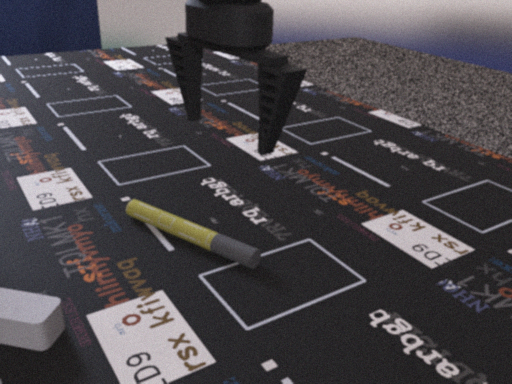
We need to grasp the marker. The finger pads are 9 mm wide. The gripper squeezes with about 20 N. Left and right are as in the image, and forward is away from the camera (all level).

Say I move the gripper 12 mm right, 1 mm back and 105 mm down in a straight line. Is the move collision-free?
No
